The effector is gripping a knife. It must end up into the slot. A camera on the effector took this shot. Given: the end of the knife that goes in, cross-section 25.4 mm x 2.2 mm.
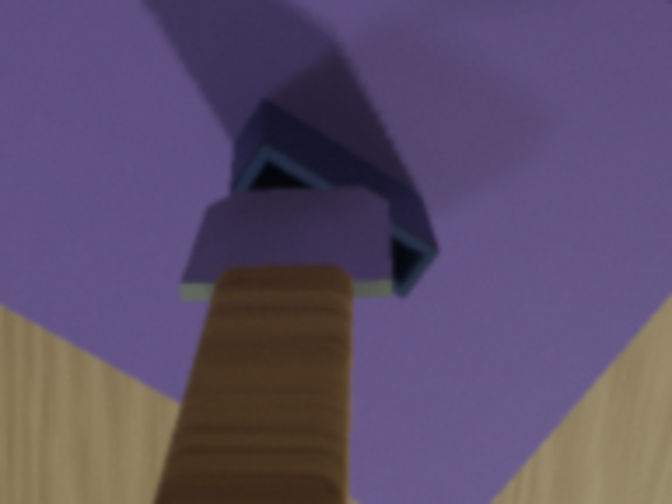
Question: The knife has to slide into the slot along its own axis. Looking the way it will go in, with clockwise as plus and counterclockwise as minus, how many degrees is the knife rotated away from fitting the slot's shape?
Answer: -35.4°
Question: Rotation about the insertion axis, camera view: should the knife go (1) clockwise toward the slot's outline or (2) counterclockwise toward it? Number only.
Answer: 1
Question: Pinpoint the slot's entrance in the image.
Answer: (335, 223)
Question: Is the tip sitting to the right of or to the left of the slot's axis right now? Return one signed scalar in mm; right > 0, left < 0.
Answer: -4.8
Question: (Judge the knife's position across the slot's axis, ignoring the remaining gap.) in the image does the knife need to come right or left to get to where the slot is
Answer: right
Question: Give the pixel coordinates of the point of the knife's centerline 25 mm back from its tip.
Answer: (290, 256)
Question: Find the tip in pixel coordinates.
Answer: (300, 192)
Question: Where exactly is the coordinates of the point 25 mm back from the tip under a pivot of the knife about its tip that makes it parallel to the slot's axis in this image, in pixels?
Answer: (304, 257)
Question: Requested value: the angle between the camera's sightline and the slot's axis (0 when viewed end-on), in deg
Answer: 20.7
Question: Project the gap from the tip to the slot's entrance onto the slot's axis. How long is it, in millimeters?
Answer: 9.3 mm
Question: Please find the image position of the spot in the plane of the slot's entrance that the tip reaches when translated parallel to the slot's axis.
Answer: (298, 172)
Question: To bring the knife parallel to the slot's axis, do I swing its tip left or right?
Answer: left
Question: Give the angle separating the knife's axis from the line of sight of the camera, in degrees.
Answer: 19.2
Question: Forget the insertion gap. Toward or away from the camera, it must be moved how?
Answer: Away from the camera
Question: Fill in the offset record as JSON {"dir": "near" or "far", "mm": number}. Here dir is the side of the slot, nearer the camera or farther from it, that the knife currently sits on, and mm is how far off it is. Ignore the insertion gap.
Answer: {"dir": "near", "mm": 8.8}
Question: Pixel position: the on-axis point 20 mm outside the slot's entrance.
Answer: (342, 273)
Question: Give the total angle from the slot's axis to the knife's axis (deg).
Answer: 4.1
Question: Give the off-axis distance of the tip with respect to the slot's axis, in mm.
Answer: 10.0
